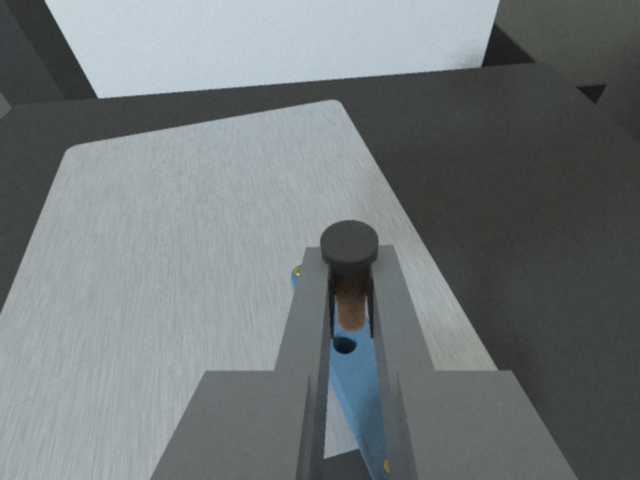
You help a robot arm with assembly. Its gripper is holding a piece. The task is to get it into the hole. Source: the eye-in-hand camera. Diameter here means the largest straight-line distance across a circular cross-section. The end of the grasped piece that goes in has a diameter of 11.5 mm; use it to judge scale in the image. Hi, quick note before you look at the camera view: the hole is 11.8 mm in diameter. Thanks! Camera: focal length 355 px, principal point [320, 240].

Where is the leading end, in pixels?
[351, 320]

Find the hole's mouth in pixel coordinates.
[344, 342]

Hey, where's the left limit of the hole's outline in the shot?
[332, 342]

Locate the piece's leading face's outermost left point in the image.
[337, 320]

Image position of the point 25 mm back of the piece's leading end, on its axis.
[350, 285]

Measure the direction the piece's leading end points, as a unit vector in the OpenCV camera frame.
[0.08, 0.68, 0.73]

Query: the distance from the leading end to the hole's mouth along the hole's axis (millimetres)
24

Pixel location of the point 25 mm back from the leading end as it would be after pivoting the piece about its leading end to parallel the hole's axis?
[352, 287]

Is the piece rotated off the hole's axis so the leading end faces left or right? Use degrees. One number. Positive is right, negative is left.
1

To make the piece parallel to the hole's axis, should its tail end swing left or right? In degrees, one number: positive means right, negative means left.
1

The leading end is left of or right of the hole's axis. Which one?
Right

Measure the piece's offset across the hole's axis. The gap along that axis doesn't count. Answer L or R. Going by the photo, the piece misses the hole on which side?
R

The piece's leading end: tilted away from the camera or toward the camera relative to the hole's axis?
Toward

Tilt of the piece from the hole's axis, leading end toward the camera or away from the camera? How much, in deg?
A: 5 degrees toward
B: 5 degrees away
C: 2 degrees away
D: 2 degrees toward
D

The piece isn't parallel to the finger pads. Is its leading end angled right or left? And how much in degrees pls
0 degrees

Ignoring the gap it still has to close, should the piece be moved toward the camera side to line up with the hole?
No
